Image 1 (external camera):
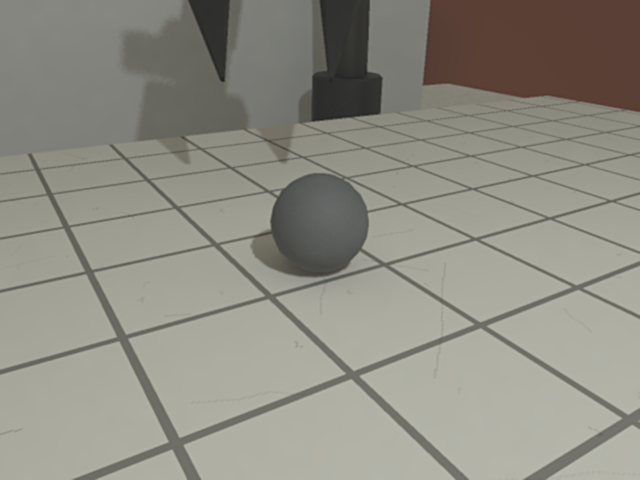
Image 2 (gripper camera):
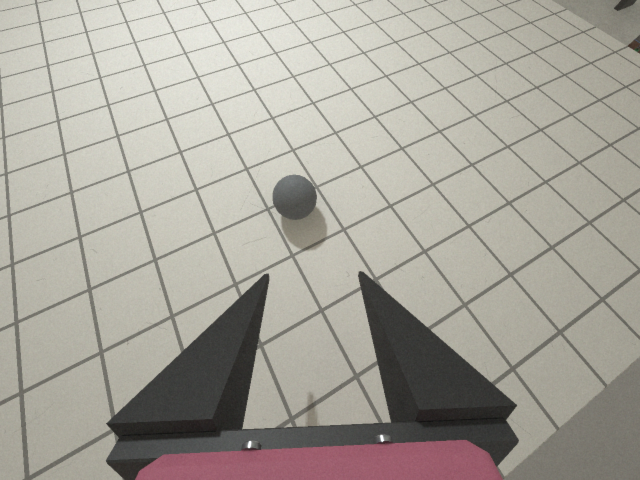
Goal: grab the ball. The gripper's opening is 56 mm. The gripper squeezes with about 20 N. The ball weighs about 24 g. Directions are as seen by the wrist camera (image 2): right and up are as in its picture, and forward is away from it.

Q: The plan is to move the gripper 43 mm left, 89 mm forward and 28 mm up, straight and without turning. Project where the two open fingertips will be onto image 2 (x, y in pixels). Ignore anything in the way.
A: (246, 235) and (302, 233)

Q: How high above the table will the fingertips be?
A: -4 mm

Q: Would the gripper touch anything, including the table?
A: Yes

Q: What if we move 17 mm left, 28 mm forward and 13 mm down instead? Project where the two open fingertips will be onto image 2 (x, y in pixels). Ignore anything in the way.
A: (254, 288) and (329, 286)

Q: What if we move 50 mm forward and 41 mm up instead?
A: (282, 217) and (348, 216)
